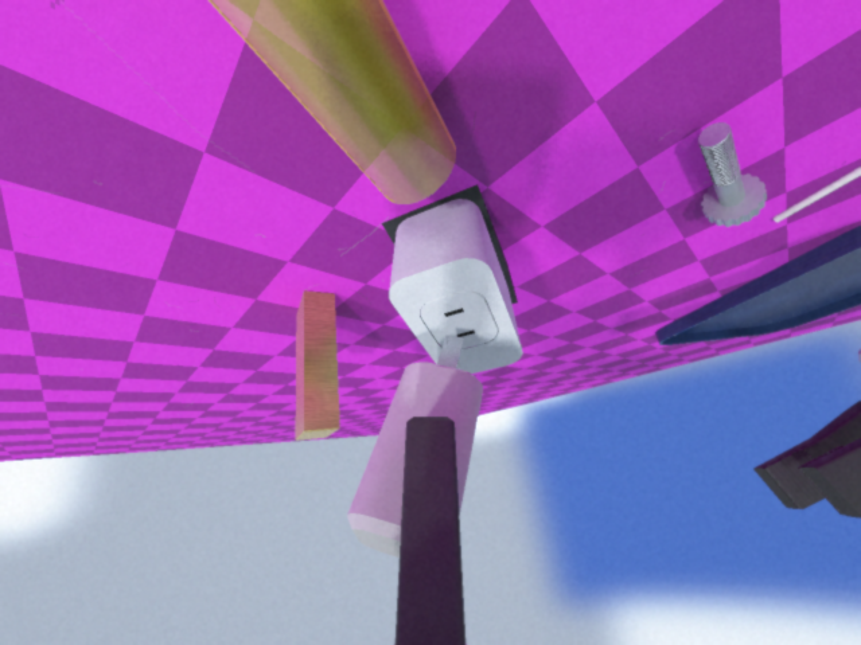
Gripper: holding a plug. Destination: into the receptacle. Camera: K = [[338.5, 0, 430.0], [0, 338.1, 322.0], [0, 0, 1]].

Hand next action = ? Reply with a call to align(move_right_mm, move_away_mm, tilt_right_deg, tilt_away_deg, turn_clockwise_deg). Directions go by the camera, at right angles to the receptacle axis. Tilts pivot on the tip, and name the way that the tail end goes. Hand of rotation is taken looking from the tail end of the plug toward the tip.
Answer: align(2.8, -4.8, 15, 4, -24)
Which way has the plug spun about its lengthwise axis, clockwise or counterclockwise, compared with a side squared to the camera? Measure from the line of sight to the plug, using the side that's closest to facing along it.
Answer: Counterclockwise
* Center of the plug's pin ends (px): (454, 348)
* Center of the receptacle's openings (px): (460, 323)
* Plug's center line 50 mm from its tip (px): (413, 491)
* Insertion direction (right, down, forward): [0.00, -0.74, 0.67]
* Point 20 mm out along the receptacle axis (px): (463, 369)
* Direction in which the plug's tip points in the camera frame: [0.26, -0.69, 0.67]
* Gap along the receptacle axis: 7.7 mm
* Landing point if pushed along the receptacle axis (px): (453, 332)
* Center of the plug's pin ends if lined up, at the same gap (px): (461, 340)
